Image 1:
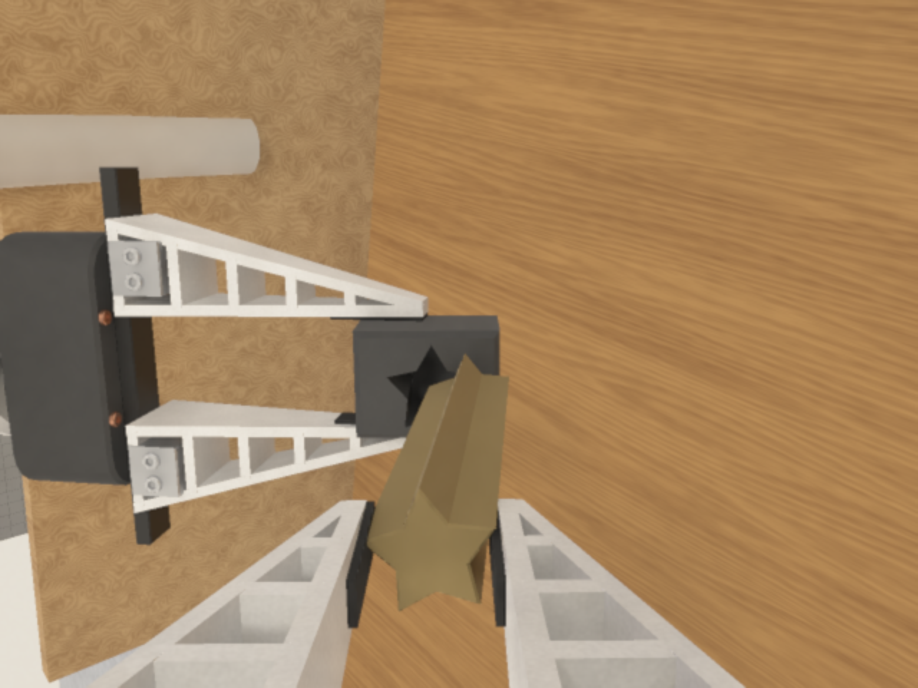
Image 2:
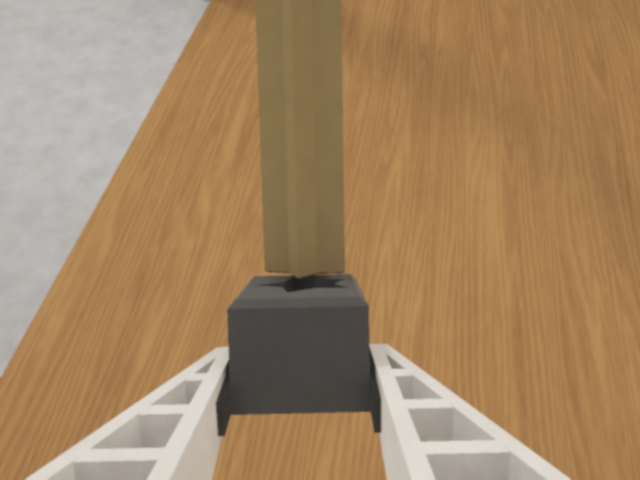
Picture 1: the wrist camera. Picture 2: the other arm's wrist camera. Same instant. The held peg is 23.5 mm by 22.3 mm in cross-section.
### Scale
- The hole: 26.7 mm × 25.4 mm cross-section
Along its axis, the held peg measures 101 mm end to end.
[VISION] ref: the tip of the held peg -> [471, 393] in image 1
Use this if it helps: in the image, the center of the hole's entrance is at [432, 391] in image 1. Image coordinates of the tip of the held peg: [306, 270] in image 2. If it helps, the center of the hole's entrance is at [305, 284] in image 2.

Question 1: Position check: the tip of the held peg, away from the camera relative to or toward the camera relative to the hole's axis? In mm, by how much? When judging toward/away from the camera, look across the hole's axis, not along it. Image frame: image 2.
Away, 11.5 mm
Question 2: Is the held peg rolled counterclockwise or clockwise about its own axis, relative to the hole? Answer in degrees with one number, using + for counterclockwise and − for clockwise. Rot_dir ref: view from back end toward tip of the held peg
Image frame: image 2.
8
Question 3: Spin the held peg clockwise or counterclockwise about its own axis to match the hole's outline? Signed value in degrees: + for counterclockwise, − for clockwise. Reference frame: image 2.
-8
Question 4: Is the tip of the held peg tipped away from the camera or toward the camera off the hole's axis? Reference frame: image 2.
Away
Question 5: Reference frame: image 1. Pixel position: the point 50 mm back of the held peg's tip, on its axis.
[456, 452]
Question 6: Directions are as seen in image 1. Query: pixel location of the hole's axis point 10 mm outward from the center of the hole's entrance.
[430, 400]
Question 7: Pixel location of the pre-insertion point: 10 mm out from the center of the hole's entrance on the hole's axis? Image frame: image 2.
[305, 247]
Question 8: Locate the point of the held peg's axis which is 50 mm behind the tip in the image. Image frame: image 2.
[302, 94]
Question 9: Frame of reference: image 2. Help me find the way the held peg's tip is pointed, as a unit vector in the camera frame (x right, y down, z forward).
[0.02, 0.99, 0.15]
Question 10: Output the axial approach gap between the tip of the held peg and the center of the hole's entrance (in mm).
2.3 mm
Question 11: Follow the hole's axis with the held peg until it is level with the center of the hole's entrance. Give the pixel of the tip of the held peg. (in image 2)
[307, 278]
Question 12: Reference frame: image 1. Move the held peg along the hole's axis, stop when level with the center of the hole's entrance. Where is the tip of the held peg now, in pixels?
[471, 391]
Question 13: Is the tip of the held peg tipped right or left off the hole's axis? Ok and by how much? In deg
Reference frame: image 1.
Right, 4°
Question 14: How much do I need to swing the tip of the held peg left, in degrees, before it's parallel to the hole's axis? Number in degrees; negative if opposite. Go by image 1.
4
